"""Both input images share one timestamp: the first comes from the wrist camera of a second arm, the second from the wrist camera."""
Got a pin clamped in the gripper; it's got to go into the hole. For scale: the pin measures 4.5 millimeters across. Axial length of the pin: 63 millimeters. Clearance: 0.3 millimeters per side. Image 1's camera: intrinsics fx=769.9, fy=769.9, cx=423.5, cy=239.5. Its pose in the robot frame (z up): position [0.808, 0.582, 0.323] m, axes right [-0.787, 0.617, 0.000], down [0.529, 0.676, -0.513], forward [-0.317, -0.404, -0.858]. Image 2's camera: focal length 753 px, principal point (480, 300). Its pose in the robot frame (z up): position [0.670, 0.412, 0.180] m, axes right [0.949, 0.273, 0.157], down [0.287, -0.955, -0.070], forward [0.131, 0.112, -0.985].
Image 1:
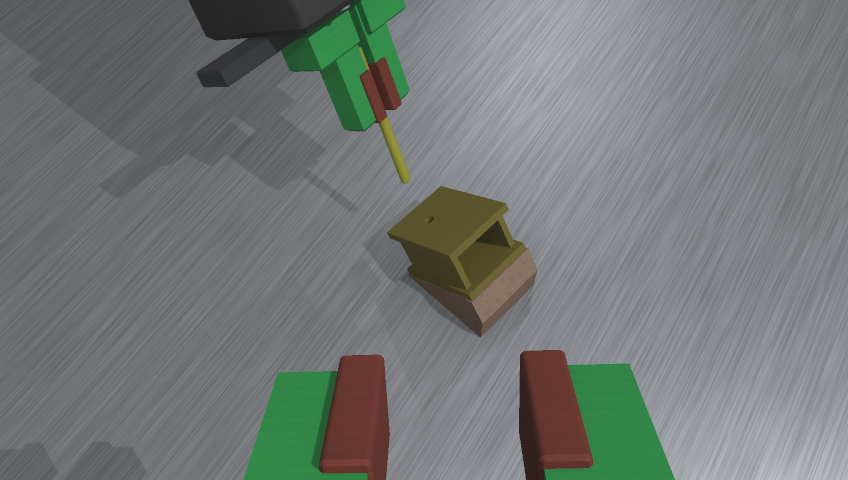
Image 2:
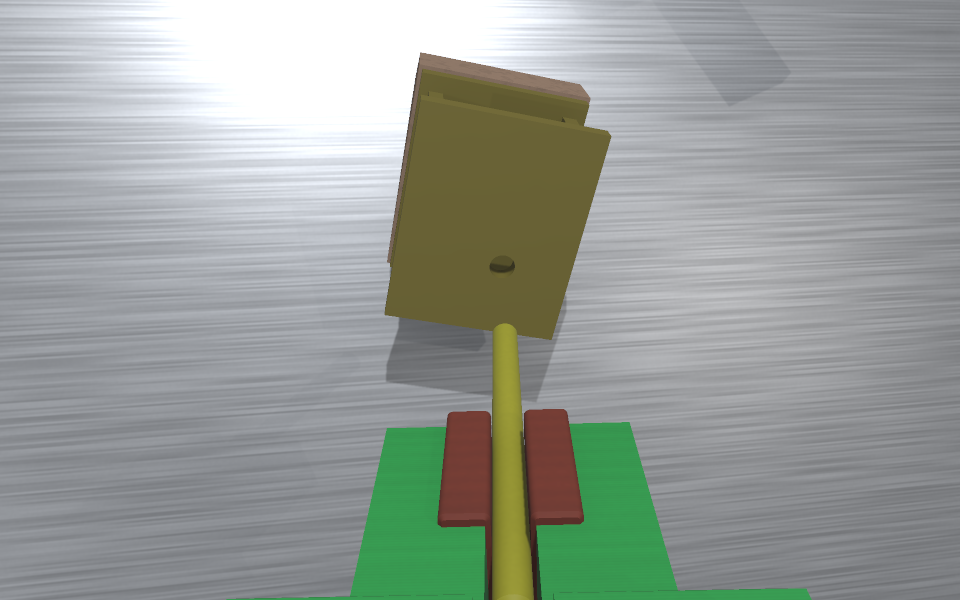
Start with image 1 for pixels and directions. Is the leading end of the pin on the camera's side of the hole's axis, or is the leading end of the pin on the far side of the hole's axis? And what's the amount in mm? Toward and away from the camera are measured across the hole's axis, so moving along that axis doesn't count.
3.1 mm to the far side

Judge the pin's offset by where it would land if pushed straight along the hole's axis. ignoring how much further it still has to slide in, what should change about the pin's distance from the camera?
make it closer

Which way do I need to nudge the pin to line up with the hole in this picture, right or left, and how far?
Right, 1.0 mm

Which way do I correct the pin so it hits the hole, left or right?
right

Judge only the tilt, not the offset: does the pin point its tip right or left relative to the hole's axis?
left
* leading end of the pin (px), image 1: (406, 181)
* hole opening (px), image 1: (428, 220)
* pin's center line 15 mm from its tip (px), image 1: (395, 152)
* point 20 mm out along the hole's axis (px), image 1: (410, 184)
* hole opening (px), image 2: (502, 266)
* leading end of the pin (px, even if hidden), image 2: (504, 333)
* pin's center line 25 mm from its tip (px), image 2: (507, 410)
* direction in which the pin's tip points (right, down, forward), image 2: [0.02, -0.43, 0.91]
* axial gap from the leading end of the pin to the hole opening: 20.8 mm
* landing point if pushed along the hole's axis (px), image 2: (496, 280)
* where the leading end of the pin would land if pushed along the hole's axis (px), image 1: (425, 217)
